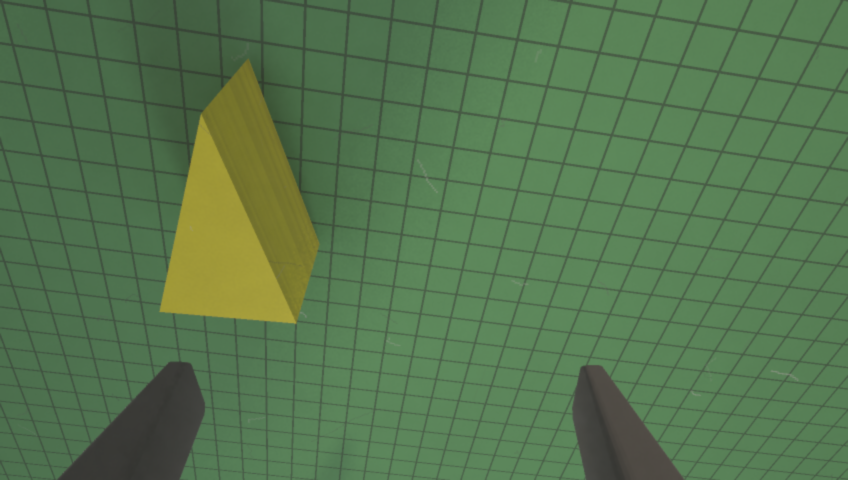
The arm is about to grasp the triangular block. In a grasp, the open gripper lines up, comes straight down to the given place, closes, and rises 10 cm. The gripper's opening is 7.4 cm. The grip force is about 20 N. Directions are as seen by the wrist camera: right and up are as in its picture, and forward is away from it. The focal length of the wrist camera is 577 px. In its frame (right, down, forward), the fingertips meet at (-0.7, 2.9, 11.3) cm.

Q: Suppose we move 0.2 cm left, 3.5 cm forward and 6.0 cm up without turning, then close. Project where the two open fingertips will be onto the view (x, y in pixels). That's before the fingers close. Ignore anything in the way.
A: (244, 117) and (533, 116)

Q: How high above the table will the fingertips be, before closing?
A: 2.4 cm

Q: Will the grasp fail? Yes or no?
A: Yes

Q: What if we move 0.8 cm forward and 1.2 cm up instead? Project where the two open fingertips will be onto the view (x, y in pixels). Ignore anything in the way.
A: (213, 319) and (565, 322)

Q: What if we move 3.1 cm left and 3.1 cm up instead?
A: (40, 224) and (415, 225)

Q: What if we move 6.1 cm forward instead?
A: (277, 334) and (522, 335)

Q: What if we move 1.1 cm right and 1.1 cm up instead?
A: (253, 326) and (631, 329)
